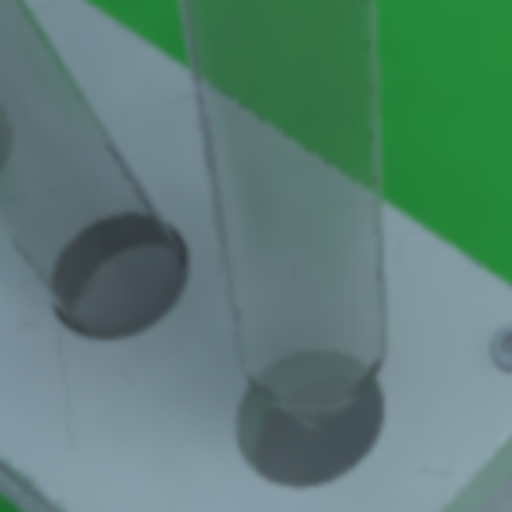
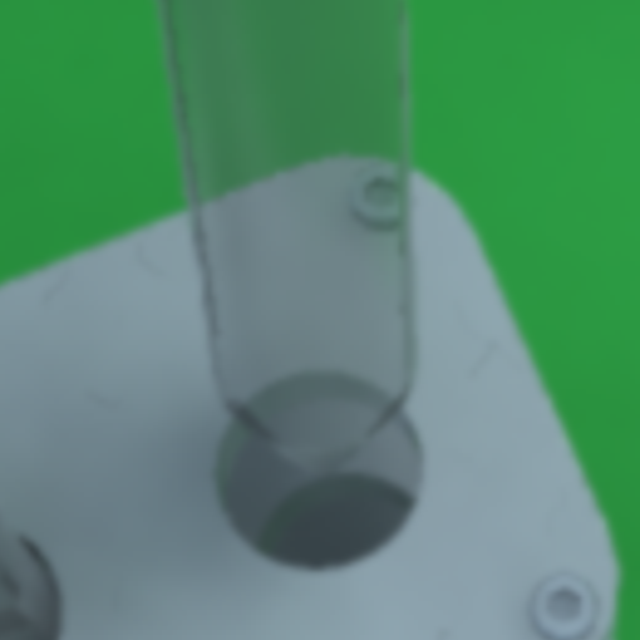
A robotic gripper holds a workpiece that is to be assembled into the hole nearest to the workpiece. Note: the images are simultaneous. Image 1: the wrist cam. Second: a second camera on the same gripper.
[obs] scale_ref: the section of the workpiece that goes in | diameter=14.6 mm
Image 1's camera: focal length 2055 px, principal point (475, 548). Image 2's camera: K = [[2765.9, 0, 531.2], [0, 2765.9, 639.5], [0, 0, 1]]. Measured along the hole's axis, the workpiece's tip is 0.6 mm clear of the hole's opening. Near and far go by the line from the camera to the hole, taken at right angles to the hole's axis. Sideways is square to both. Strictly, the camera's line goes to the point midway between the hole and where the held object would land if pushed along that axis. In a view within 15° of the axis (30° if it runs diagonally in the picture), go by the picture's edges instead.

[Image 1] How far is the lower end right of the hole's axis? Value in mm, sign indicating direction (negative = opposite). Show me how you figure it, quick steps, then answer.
Lower end at (317, 413), hole at (309, 417)
Gap along the axis ≈ 0.6 mm
Pushed straight in, it lands at (319, 415)
Its miss has a component of 8.8 px right
Scale that way ≈ 9.85 px/mm
Offset = 8.8 / 9.85 = 0.9 mm
Answer: 0.9
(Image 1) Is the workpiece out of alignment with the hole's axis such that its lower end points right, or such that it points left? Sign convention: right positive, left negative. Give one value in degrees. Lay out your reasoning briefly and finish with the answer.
Lower end at (317, 413)
50 mm back along its center line: (287, 91)
If it were straight, that would be at (145, 130)
The difference has a component of 141.1 px right
At about 12.57 px/mm, that's 141.1 / 12.57 = 11.2 mm
Its top leans asin(11.2 / 50) = 13° that way, so its lower end points left
Answer: -13
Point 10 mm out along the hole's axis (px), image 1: (281, 371)
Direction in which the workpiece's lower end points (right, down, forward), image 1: [-0.02, 0.45, 0.89]
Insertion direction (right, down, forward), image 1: [0.20, 0.39, 0.90]
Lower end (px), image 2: (323, 455)
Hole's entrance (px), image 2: (319, 469)
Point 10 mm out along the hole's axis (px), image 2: (305, 428)
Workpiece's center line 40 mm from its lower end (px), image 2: (293, 126)
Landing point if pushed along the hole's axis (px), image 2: (324, 457)
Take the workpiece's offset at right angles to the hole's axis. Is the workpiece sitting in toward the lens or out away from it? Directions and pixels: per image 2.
out
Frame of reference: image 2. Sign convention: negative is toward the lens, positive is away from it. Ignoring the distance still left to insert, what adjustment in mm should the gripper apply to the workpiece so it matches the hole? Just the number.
-0.8
